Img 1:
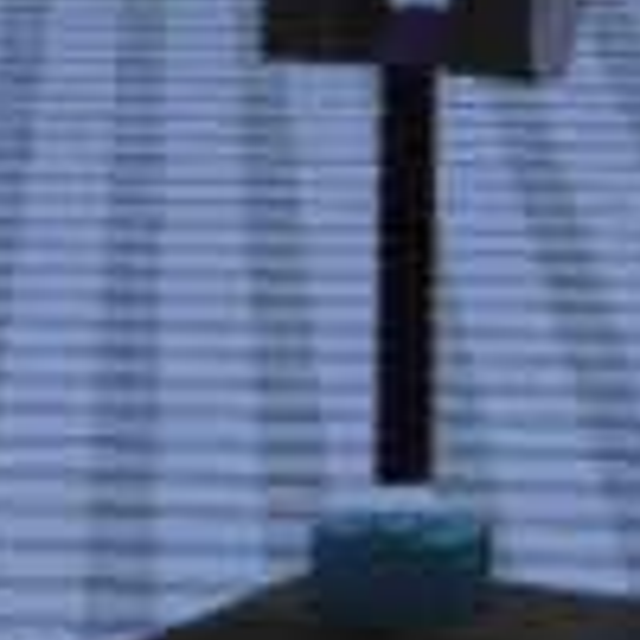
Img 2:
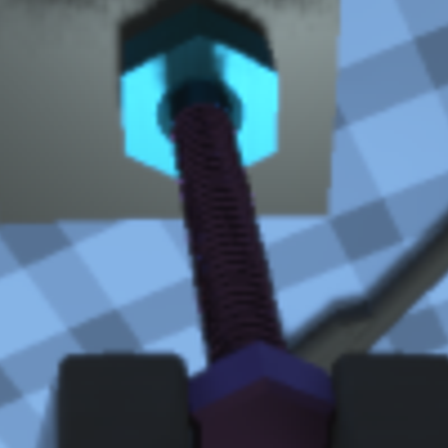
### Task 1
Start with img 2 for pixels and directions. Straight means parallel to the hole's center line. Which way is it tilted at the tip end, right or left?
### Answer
left
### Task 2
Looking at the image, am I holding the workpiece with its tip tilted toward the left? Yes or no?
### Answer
Yes
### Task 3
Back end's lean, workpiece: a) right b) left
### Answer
a
